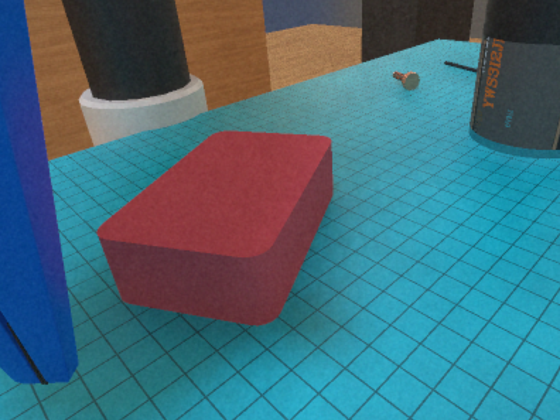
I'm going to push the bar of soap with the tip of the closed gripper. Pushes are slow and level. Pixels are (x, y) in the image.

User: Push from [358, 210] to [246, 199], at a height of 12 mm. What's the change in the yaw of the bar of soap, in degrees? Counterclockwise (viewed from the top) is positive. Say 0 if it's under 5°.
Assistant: 22

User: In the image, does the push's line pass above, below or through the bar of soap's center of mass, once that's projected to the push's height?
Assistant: Above it

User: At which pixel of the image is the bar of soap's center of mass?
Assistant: [238, 206]

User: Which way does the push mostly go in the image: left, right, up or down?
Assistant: left
